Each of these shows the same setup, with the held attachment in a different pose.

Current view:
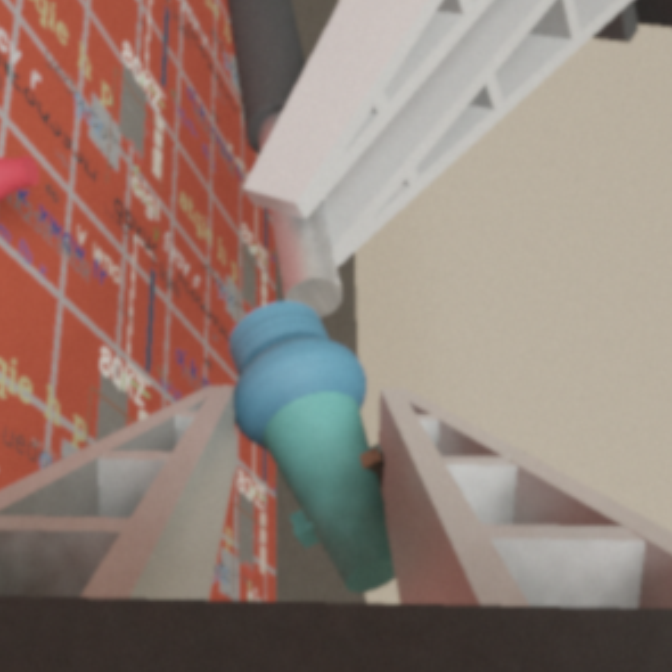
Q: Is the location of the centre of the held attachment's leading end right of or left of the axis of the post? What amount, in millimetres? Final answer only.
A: Left, 8.3 mm
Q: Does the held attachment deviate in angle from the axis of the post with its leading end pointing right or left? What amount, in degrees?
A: Left, 10°
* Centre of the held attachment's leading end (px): [274, 336]
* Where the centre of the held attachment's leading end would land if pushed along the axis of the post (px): [269, 298]

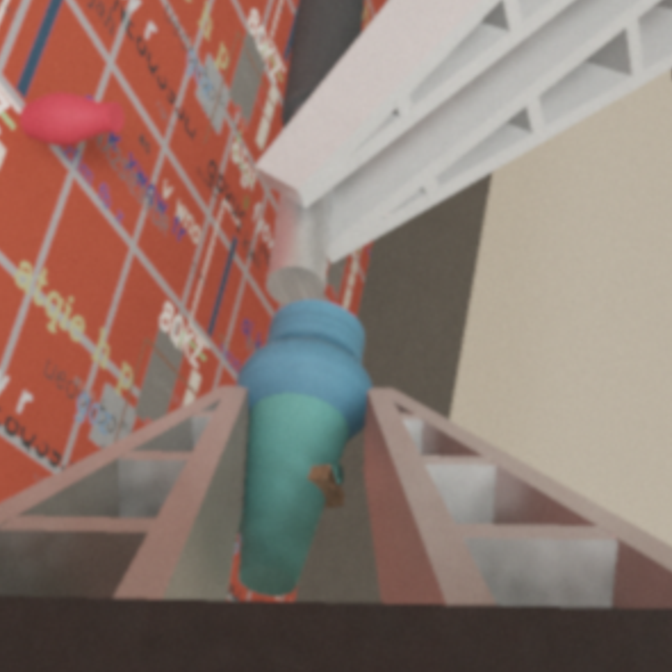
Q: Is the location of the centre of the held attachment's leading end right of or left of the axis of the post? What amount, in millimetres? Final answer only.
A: Right, 5.0 mm
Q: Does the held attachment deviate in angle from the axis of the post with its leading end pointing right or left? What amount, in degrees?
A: Right, 4°
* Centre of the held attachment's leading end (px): [317, 333]
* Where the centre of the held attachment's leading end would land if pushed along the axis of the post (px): [321, 288]

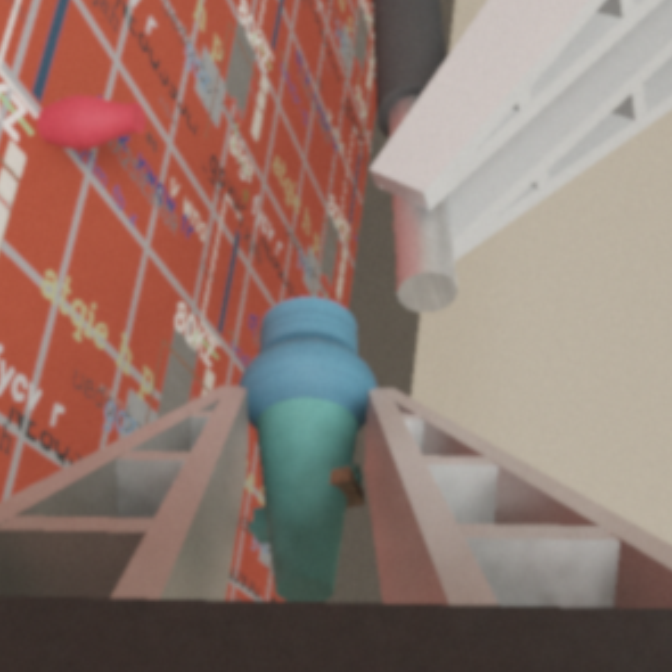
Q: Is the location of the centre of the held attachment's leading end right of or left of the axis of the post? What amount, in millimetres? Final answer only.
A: Left, 21.9 mm
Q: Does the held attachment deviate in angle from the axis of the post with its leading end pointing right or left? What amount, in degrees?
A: 0°
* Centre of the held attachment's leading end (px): [308, 329]
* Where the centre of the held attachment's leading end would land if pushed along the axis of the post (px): [308, 297]

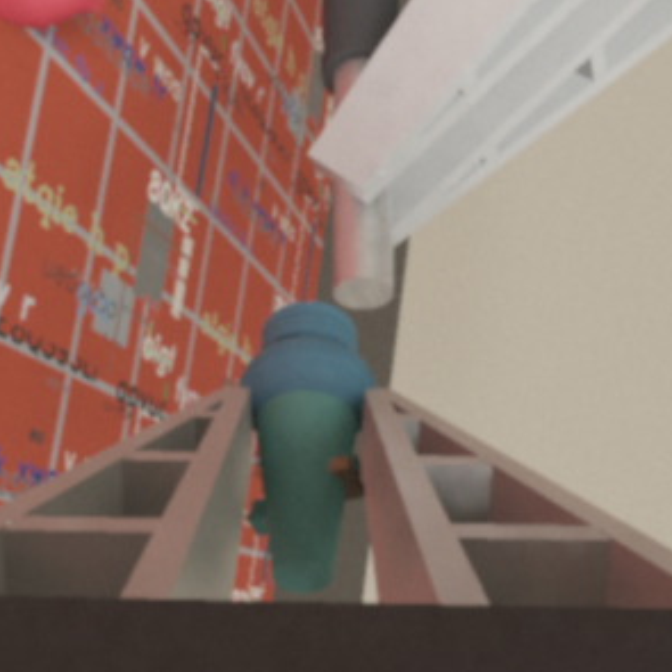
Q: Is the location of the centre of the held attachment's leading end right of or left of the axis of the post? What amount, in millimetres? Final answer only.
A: Left, 9.9 mm
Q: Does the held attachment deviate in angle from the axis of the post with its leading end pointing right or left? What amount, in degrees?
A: 0°
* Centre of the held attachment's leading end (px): [308, 336]
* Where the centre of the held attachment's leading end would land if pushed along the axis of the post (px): [309, 306]
